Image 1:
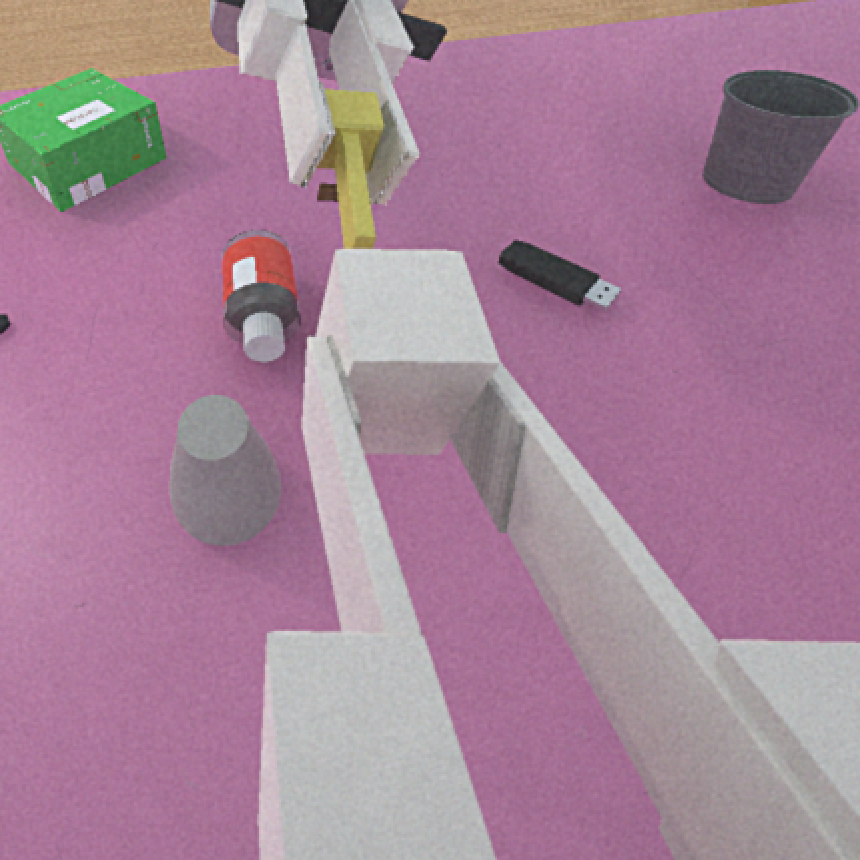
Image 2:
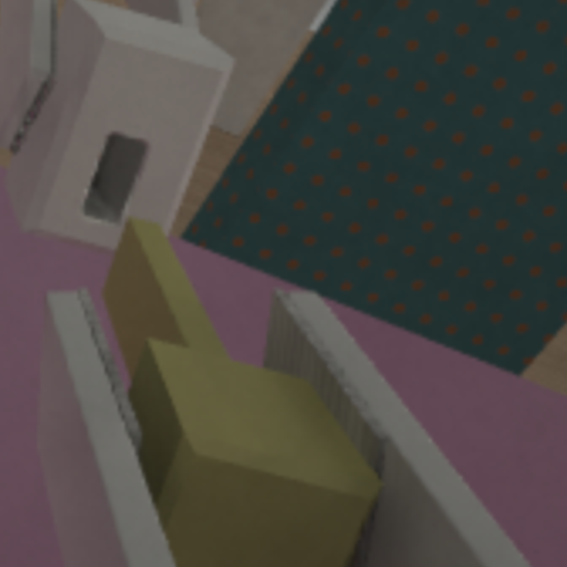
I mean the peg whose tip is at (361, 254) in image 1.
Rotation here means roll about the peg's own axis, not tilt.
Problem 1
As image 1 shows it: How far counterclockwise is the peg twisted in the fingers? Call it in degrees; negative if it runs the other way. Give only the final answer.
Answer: +14
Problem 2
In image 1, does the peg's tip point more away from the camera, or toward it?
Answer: toward
